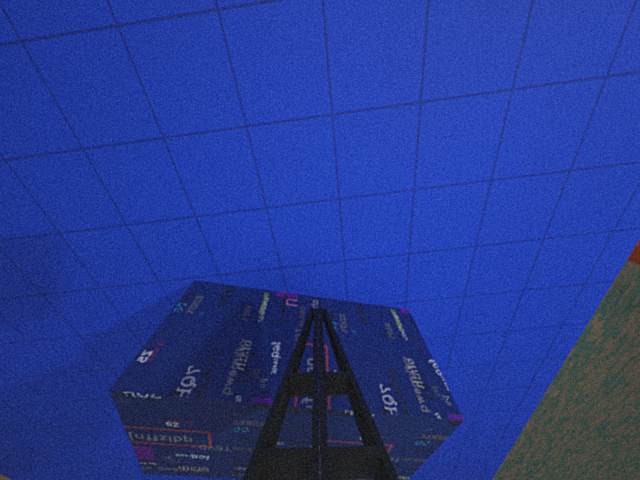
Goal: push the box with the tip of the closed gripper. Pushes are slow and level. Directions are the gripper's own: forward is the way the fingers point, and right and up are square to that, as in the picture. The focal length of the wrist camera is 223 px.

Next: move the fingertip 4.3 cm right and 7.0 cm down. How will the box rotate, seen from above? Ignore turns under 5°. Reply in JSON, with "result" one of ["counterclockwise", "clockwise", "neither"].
{"result": "clockwise"}

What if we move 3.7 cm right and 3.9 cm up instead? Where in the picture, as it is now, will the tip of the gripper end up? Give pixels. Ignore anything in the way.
(430, 221)

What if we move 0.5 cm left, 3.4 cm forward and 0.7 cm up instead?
(307, 254)

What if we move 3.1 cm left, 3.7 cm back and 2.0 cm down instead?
(215, 457)

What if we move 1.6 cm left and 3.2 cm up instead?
(269, 243)

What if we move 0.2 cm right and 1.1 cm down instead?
(323, 331)

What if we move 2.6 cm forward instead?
(317, 274)
